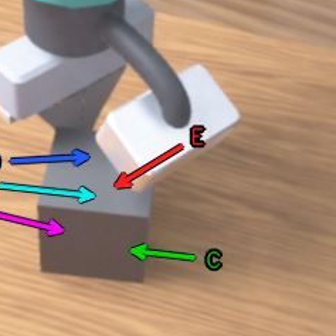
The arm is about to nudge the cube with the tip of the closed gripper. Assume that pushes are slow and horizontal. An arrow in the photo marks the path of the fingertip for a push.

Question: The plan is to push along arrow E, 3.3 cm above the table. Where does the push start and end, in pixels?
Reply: From (181, 146) to (117, 185)

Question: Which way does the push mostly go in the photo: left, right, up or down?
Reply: left

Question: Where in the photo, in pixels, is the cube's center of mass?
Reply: (99, 204)

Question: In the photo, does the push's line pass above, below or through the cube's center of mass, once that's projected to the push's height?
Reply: Through it

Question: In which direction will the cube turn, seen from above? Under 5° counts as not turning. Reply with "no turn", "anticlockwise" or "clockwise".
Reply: no turn
